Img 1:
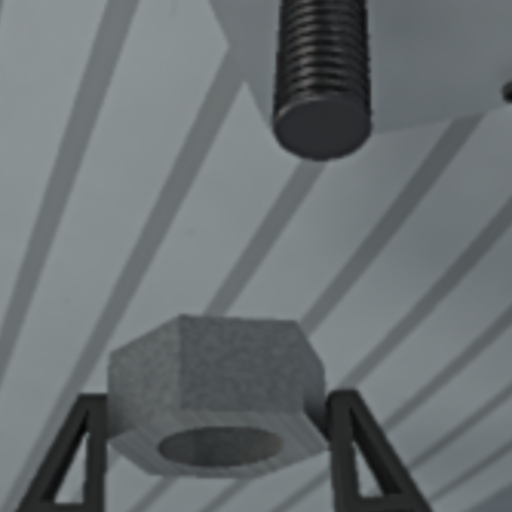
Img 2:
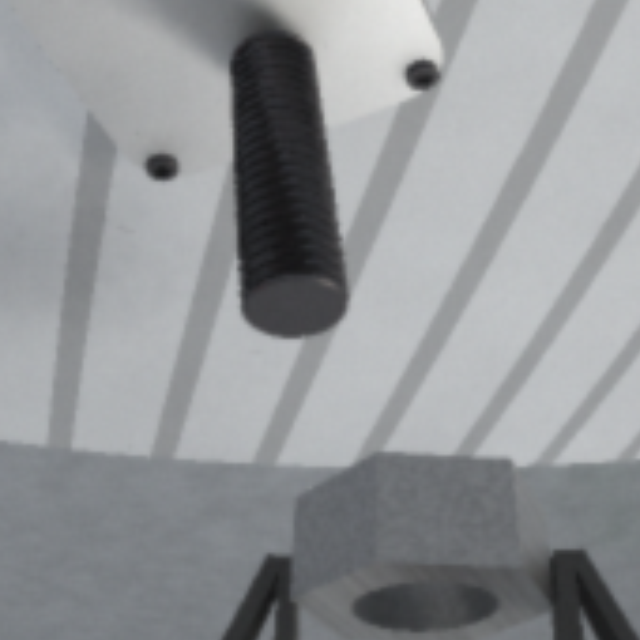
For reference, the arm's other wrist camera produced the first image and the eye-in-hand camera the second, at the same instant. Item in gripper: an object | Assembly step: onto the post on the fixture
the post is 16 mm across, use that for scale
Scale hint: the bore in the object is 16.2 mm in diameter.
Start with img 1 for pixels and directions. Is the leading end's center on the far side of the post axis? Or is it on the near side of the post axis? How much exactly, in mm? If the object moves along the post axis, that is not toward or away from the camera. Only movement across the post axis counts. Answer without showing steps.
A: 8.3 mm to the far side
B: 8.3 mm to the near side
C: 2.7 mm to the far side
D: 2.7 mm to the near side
A
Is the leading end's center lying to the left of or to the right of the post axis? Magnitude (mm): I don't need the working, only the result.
12.4 mm left
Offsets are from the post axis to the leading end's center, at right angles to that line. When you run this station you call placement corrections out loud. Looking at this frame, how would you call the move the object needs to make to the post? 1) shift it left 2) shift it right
2
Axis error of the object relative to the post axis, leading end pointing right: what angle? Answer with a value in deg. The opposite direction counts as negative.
-7.4
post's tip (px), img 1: x=321, y=131
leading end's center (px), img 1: x=218, y=359
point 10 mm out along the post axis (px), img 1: x=320, y=180
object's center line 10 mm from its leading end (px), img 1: x=220, y=423
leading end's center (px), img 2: x=422, y=504
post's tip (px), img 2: x=295, y=310
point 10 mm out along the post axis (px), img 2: x=301, y=368
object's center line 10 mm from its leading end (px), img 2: x=424, y=580
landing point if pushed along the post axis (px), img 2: x=380, y=266
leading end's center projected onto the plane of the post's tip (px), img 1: x=241, y=161
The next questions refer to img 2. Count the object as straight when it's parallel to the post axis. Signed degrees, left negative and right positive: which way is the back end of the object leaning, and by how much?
-7.4°
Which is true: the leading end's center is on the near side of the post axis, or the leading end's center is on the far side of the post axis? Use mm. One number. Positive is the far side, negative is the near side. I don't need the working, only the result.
-8.0
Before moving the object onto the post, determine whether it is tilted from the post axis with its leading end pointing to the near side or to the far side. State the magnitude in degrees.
2.1° to the far side
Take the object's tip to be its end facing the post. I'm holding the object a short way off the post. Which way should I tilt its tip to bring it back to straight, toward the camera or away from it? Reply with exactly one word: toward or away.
toward
